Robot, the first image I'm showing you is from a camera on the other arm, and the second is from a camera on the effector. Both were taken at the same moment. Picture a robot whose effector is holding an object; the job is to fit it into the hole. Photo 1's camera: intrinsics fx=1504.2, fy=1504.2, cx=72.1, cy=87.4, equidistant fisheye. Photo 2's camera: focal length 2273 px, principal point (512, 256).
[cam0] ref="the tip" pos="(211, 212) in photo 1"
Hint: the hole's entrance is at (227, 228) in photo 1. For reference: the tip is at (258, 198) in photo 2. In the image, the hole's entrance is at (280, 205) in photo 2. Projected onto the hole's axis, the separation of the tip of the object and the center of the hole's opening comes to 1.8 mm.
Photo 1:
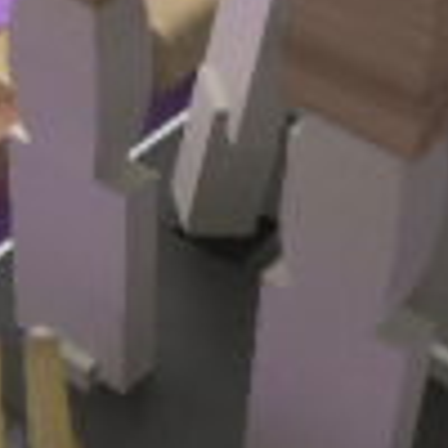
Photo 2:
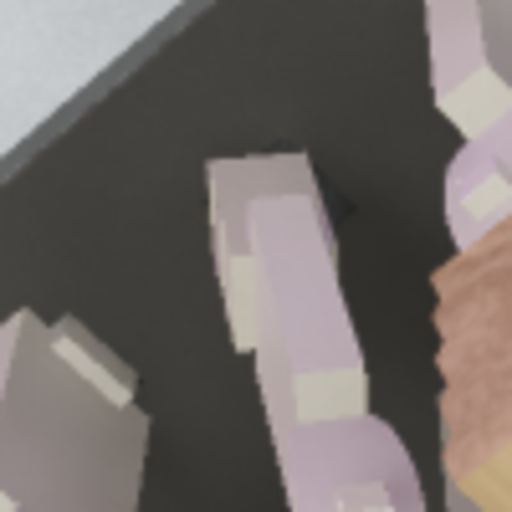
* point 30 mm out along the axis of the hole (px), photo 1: (239, 52)
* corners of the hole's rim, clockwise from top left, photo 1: (171, 231), (220, 191), (283, 225), (235, 267)
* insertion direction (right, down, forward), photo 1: [0.01, 0.80, 0.59]
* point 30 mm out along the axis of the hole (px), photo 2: (272, 350)
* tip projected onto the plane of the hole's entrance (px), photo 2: (258, 191)
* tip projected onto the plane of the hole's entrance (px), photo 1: (210, 222)
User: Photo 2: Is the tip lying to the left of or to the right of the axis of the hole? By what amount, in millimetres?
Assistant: left, 2 mm
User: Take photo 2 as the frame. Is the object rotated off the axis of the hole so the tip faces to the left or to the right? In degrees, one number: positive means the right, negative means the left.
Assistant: -9
